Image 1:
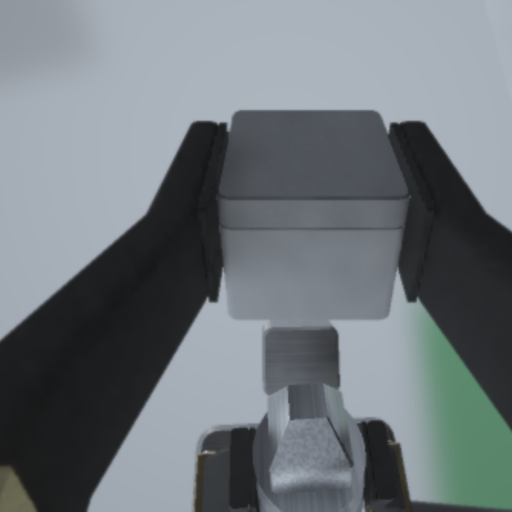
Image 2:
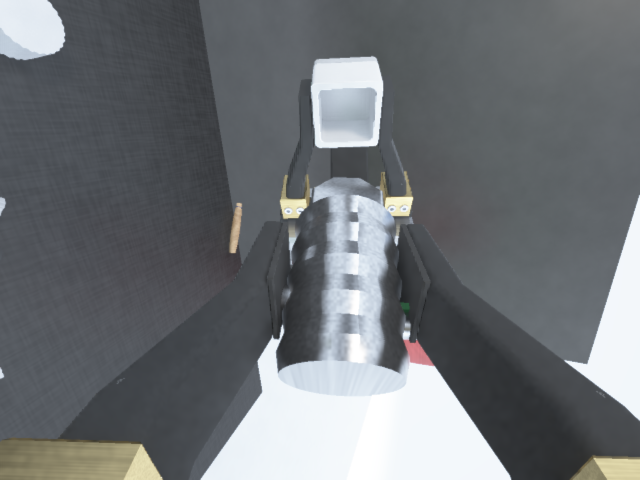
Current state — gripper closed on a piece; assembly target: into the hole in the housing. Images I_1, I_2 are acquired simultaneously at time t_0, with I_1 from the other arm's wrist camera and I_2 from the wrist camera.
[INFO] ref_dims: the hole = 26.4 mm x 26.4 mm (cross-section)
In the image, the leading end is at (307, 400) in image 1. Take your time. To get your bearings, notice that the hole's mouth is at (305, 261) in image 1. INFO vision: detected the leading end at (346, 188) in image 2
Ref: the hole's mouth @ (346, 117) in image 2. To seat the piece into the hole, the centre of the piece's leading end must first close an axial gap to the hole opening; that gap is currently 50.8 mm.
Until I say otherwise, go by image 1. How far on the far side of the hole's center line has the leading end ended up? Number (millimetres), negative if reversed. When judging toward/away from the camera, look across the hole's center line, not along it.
-2.4
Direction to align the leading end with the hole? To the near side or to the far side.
far side
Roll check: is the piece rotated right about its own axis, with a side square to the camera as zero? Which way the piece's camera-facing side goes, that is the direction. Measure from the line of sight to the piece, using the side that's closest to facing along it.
yes
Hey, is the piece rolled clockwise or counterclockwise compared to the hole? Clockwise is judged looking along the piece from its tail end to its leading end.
clockwise
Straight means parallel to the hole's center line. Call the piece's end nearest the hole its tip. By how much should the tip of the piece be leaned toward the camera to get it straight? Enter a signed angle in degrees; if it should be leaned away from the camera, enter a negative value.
4°
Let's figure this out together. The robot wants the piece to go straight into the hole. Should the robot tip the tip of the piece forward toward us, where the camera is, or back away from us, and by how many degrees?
Forward toward us, 4 degrees.
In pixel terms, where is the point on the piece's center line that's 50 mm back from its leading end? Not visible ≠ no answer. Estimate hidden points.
(310, 498)
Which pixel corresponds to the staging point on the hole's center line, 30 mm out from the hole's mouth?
(303, 345)
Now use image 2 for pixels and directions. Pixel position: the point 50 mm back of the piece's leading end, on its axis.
(342, 310)
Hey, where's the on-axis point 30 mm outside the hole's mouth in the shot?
(348, 151)
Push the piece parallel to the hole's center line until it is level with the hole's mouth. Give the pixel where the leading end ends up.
(343, 122)
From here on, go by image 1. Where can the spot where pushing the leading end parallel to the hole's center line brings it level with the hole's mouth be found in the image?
(312, 269)
